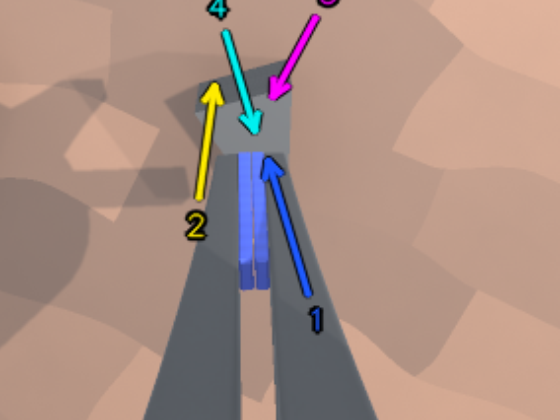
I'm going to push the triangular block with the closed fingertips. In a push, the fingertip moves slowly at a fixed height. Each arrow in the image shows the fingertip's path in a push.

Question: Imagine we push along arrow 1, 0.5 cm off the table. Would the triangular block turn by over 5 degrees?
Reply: No
